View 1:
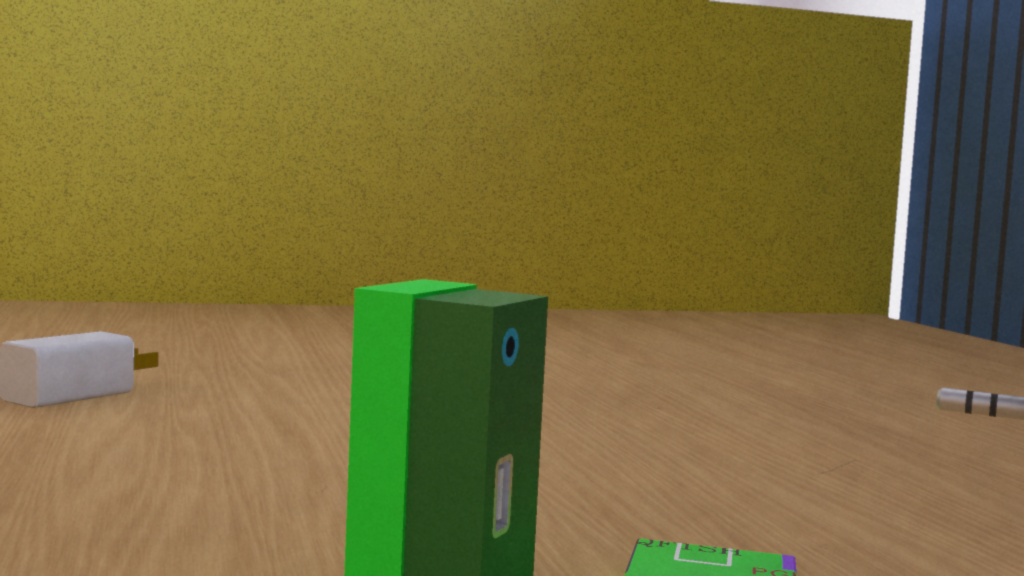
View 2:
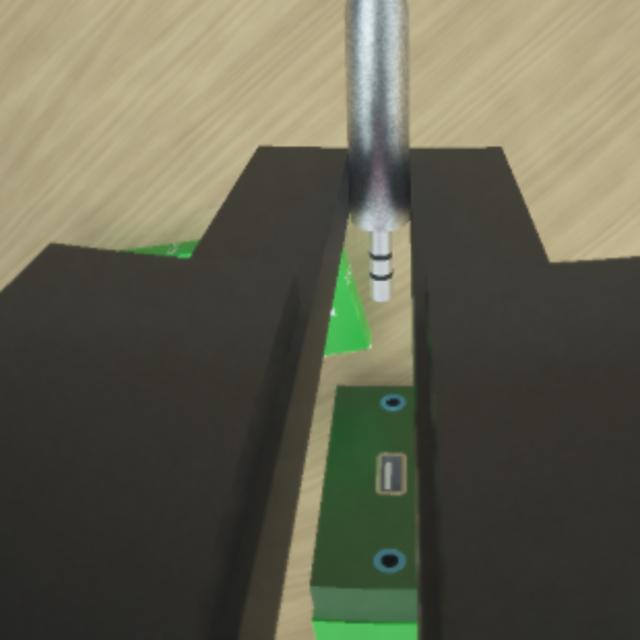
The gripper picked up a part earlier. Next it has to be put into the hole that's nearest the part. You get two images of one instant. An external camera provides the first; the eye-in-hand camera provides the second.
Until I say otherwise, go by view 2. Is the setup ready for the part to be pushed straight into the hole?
Yes. It's lined up and straight, so slide it straight in.

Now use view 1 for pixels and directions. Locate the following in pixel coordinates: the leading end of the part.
(937, 398)

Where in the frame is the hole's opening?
(510, 346)

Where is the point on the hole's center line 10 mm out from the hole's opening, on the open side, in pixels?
(560, 352)

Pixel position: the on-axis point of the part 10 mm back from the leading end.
(1006, 406)

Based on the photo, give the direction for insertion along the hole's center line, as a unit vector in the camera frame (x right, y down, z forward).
[-0.90, -0.09, 0.42]

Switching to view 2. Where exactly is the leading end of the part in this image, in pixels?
(381, 297)

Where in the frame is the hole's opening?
(389, 560)

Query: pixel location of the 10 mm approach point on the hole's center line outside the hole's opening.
(388, 536)

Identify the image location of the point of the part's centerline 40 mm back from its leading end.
(377, 43)

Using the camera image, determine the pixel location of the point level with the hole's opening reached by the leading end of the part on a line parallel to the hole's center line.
(388, 560)

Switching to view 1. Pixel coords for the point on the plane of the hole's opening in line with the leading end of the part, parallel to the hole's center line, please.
(510, 347)
